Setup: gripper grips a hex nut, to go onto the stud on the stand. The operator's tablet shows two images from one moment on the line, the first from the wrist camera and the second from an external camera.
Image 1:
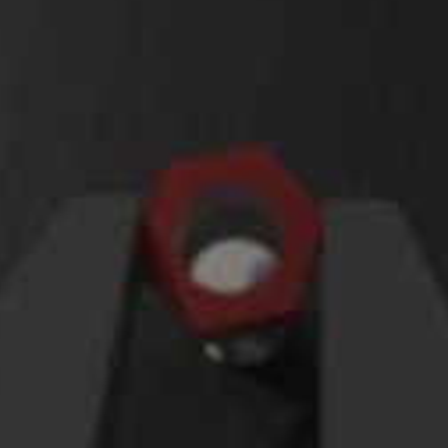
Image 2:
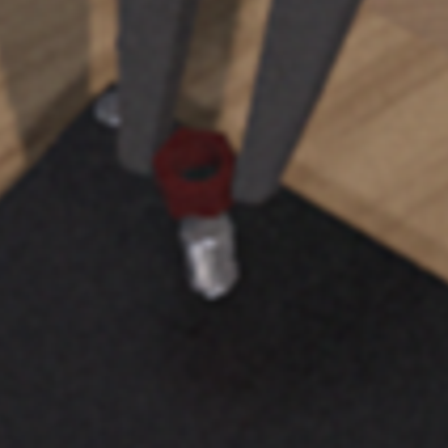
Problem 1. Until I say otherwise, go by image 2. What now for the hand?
It's lined up and straight, so slide it straight on.
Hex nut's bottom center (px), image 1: (233, 256)
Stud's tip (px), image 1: (236, 286)
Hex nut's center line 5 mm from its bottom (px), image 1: (231, 241)
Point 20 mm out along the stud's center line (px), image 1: (228, 229)
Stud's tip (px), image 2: (205, 224)
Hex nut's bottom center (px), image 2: (200, 186)
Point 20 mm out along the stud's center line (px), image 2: (196, 151)
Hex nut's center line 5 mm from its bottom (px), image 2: (198, 168)
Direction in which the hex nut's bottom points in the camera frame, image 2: [0.02, 0.49, 0.87]
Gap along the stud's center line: 10.7 mm
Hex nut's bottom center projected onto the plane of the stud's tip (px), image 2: (204, 224)
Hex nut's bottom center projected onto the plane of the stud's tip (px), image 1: (237, 285)
